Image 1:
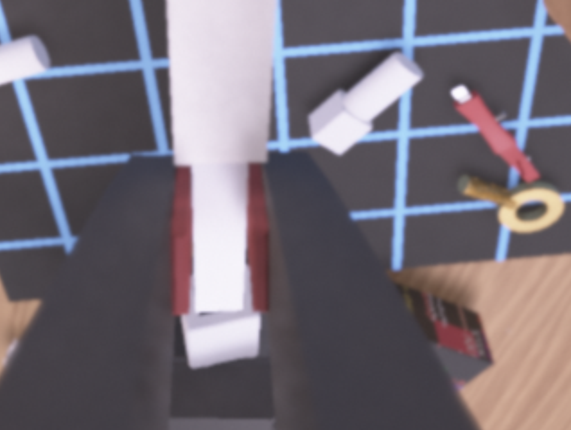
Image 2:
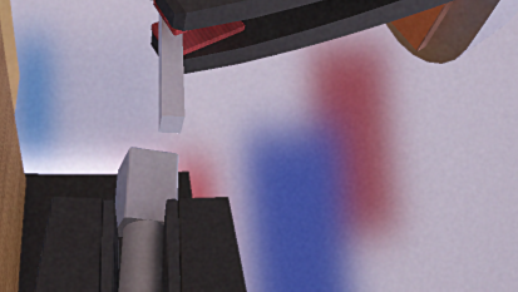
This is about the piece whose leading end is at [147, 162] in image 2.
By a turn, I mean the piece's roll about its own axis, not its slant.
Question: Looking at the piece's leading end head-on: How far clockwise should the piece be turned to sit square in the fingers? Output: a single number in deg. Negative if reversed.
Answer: 13
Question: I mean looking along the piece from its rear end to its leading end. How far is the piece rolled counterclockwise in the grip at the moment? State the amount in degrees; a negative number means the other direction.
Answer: -13
